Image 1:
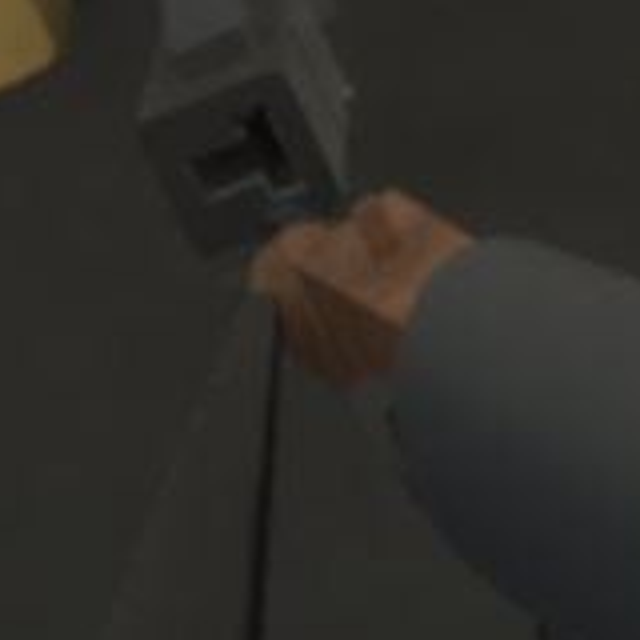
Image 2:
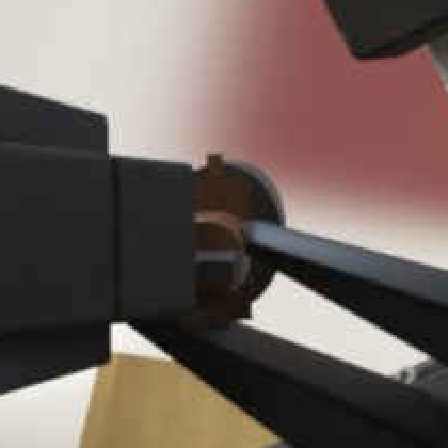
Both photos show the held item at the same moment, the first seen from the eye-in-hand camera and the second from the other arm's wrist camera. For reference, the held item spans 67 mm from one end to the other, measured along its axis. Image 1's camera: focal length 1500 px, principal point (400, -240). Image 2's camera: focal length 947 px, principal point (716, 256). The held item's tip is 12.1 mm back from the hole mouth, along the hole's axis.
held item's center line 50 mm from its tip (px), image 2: (227, 232)
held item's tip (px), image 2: (194, 275)
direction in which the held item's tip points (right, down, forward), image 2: [0.40, 0.12, -0.91]
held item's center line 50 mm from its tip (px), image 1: (610, 463)
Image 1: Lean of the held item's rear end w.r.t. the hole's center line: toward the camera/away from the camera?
toward
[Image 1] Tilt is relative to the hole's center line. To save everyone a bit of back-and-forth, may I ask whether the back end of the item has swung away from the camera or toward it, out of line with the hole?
Toward
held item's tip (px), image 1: (266, 268)
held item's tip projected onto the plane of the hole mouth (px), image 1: (274, 194)
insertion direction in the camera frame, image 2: [-0.13, 0.02, -0.99]
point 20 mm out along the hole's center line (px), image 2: (251, 239)
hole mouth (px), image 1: (239, 165)
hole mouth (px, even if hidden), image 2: (125, 239)
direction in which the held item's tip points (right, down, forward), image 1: [-0.45, 0.09, 0.89]
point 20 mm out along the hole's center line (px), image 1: (219, 291)
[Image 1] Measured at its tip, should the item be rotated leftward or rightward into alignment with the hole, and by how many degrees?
Rightward, 23°
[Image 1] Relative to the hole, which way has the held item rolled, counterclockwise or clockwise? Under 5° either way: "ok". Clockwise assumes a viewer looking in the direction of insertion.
ok
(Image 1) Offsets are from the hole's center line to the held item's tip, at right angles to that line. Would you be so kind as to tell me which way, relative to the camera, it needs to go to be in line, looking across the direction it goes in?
Toward the camera
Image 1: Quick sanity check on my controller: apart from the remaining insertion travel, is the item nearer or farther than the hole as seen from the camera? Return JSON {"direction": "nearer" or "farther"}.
{"direction": "farther"}
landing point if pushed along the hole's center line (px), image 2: (111, 280)
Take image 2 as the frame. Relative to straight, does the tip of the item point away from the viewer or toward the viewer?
toward
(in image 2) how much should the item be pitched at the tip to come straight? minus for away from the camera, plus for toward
-31°
